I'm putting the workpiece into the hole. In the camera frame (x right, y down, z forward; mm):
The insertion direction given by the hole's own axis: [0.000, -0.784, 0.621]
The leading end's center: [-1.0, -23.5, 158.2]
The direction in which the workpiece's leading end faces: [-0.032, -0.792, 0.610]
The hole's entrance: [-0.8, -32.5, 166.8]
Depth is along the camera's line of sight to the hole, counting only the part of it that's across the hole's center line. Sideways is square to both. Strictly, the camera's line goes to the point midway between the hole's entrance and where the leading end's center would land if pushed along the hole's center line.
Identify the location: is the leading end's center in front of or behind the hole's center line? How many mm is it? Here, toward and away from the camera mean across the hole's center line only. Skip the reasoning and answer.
1.1 mm in front
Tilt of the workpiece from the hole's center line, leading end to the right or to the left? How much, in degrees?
1.8° left
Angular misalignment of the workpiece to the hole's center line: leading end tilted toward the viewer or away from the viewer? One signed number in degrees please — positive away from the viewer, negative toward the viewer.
-0.7
